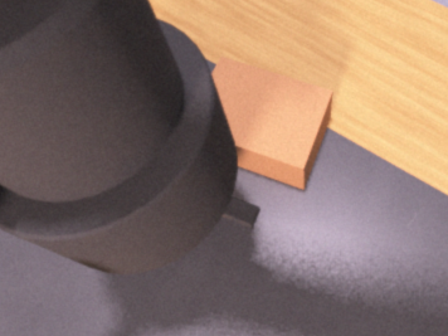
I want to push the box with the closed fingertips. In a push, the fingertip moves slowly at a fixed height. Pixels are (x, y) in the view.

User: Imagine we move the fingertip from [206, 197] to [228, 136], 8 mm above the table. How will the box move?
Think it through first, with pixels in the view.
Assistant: In the view, it goes mostly up.
The center of mass is at [261, 121]. Projected to the push's height, it's at [263, 129].
The push's line passes left of the center of mass.
Pushing up, left of the center of mass, turns it clockwise.
Answer: It slides, and turns clockwise by about 10° (seen from above).
